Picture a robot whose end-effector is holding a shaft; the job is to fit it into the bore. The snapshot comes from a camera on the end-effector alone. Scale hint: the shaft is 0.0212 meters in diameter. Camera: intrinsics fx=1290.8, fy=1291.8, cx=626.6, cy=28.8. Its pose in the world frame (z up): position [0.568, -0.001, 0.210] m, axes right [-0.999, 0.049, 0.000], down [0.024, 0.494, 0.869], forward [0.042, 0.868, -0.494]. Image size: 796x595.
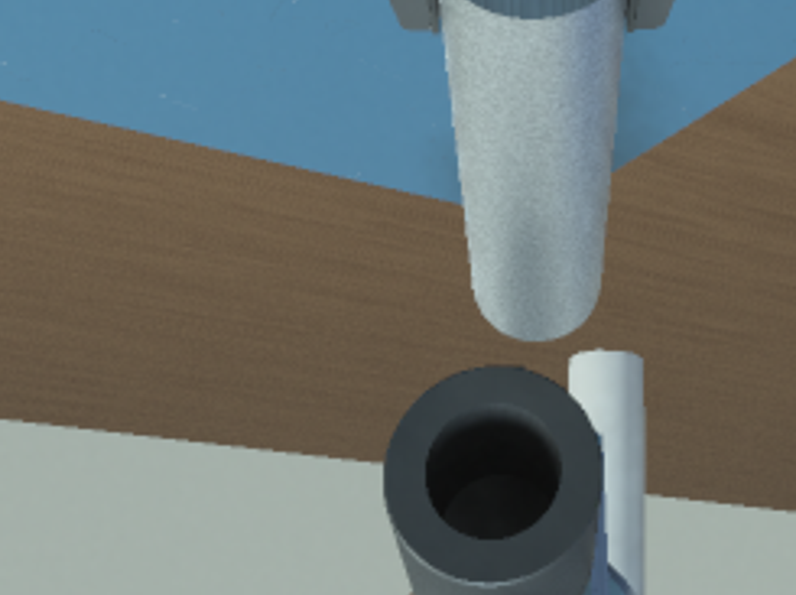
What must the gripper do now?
Swing the shaft's tail end 3.2 degrees away from the viewer, pivoting on its leading end. Shift the shaft 8.4 mm to the left and 28.4 mm toward the viewer. Then guide it straight in.

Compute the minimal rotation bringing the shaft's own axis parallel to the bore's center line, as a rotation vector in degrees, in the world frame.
[3, 0, 0]

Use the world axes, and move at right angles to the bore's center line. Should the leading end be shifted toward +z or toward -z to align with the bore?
+z

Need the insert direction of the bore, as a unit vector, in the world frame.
[0.10, 0.99, 0.13]

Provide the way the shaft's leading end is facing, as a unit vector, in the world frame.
[0.10, 0.99, 0.07]

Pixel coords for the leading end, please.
(537, 279)

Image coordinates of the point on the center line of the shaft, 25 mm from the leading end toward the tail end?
(536, 214)

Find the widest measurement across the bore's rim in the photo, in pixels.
140

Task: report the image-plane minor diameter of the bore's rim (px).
133

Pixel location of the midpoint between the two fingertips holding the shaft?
(533, 14)

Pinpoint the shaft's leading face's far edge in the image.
(533, 221)

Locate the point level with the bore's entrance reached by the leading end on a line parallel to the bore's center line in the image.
(537, 299)
